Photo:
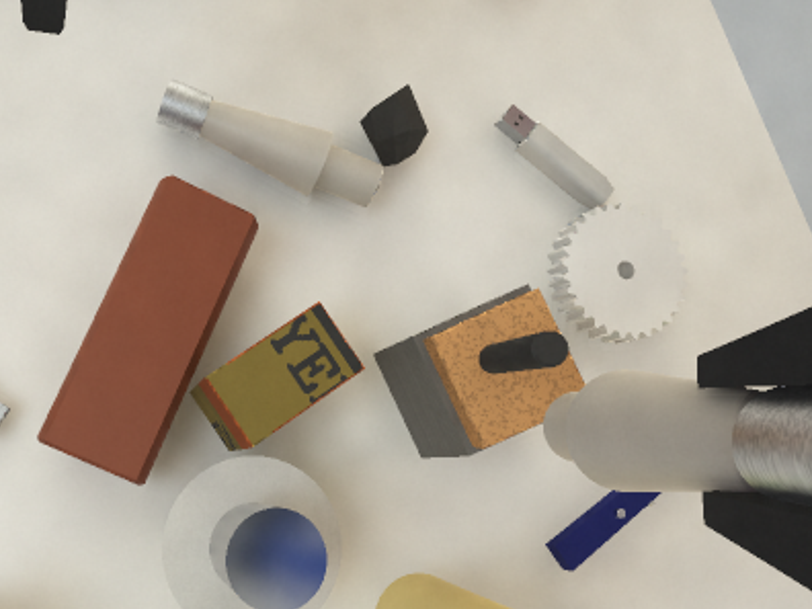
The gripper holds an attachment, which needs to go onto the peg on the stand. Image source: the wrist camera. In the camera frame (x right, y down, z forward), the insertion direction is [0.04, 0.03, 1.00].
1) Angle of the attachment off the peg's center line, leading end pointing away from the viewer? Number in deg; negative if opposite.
0
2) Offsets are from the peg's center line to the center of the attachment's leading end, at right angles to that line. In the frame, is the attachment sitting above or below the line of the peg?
Below
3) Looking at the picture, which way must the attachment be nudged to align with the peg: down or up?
Up
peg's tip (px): (551, 348)
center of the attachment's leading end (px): (578, 426)
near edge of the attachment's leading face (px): (542, 428)
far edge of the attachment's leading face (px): (614, 425)
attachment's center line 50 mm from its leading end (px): (718, 437)
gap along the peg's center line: 13.8 mm
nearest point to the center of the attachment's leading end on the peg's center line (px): (575, 344)
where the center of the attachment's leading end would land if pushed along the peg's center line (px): (553, 424)
